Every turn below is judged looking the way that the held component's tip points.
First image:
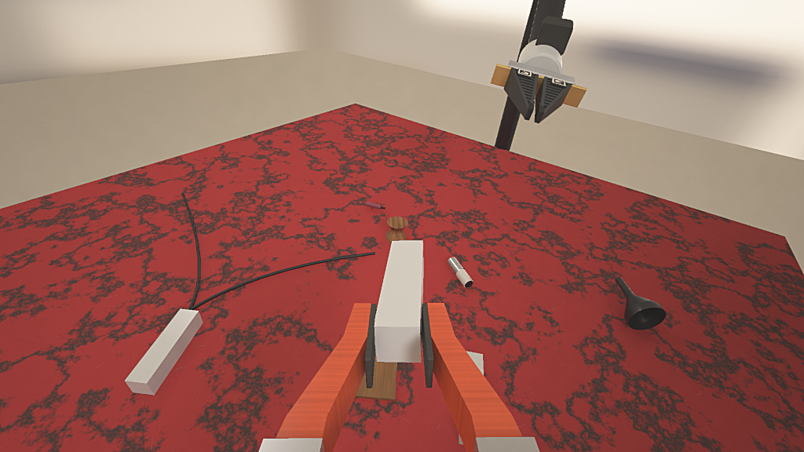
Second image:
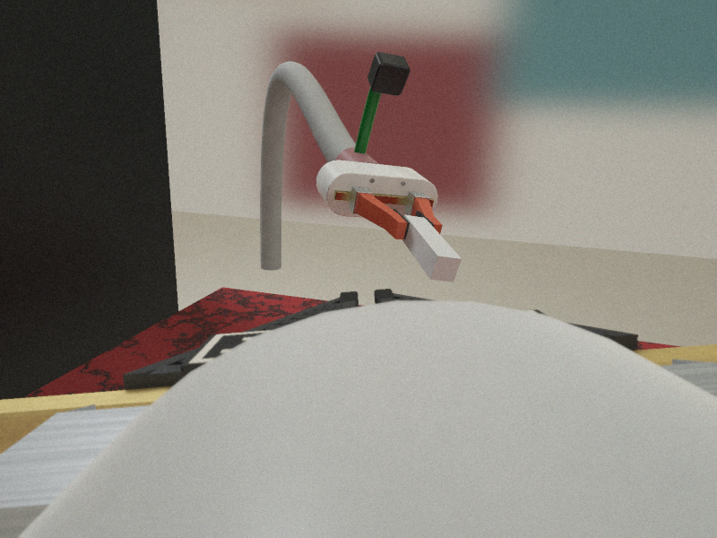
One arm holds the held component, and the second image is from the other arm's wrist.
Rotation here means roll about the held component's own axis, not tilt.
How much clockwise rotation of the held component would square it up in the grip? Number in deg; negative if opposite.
+3
